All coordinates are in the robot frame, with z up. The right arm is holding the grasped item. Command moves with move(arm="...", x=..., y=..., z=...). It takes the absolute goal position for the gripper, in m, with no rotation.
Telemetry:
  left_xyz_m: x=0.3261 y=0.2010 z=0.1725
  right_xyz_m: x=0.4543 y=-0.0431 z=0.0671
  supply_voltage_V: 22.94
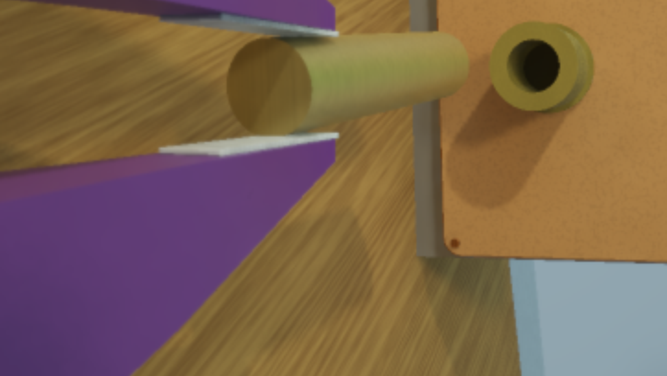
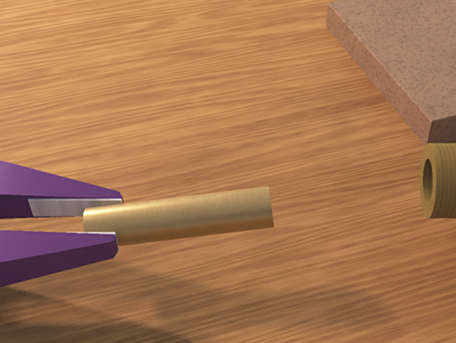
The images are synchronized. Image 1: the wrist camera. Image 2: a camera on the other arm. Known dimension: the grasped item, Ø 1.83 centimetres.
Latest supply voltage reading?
22.94 V
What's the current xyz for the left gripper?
x=0.3261 y=0.2010 z=0.1725
